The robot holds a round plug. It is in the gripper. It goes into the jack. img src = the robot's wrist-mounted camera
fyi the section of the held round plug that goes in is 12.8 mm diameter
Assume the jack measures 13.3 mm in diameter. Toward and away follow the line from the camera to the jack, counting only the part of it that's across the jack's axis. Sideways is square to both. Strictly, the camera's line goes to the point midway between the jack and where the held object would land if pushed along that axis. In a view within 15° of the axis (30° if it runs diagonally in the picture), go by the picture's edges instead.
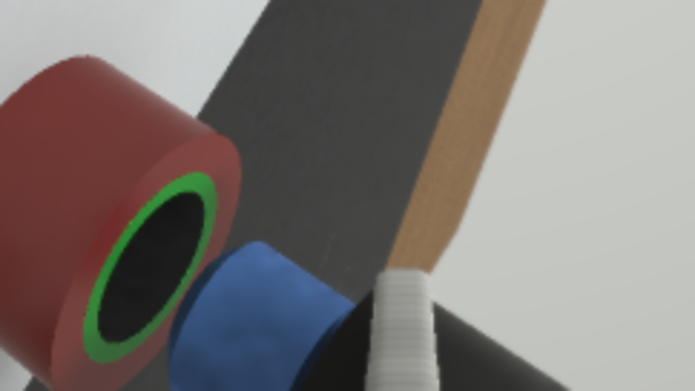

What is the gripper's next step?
It's lined up and straight, so guide it straight in.
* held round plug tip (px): [204, 305]
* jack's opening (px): [153, 265]
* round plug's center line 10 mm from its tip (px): [299, 373]
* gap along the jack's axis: 6 mm
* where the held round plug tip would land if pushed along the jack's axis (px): [151, 267]
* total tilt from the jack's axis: 0°
